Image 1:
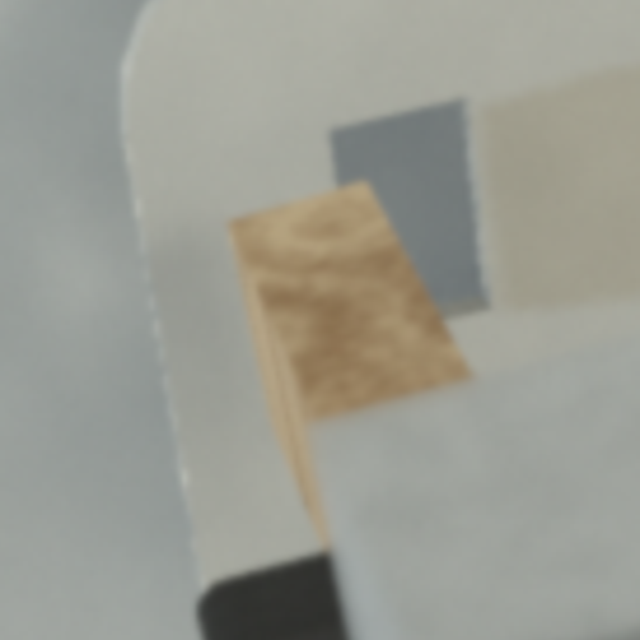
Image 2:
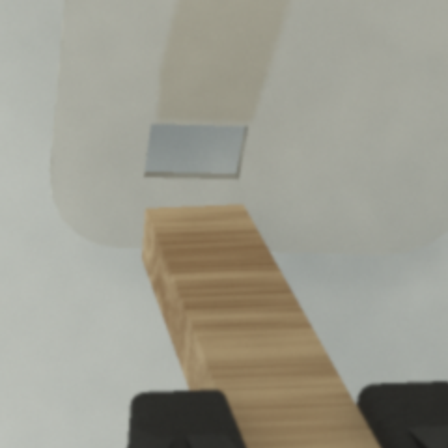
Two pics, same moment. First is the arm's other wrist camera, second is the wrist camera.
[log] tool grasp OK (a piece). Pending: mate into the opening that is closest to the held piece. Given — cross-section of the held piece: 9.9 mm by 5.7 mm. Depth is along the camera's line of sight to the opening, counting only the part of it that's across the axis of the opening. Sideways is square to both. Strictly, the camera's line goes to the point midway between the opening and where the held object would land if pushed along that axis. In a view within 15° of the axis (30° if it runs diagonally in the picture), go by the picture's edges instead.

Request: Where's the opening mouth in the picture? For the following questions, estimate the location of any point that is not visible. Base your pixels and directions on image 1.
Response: (411, 221)
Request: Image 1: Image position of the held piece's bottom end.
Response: (315, 302)
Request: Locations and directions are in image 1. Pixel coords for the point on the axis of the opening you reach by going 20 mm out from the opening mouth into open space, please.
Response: (524, 419)
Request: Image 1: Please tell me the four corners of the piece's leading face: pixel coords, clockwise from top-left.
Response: (237, 223), (354, 189), (391, 378), (278, 410)
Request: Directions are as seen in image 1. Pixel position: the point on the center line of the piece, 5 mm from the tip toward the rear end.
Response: (340, 355)
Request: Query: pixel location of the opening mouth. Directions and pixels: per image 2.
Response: (195, 152)
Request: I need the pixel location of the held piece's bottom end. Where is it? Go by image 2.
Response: (191, 230)
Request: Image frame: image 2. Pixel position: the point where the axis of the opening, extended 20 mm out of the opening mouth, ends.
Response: (229, 233)
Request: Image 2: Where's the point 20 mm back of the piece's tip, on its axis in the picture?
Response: (233, 323)
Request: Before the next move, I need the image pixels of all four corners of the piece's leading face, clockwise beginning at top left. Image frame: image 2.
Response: (148, 210), (237, 206), (232, 249), (145, 253)
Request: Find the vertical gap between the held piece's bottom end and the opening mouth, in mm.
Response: 8
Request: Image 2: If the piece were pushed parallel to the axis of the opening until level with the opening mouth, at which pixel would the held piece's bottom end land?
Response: (180, 200)
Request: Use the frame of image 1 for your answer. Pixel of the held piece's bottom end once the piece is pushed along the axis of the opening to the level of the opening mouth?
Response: (282, 232)
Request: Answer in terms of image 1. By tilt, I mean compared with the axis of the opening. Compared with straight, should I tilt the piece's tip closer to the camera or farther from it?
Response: Farther from the camera.
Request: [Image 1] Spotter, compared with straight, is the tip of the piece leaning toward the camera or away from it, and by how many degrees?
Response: Toward the camera, 2°
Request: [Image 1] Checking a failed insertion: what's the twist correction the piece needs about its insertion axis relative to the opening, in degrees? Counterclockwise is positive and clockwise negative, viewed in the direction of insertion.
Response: -3°
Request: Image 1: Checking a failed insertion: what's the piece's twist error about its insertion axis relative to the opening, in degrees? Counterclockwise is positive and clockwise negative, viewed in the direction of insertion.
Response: 3°
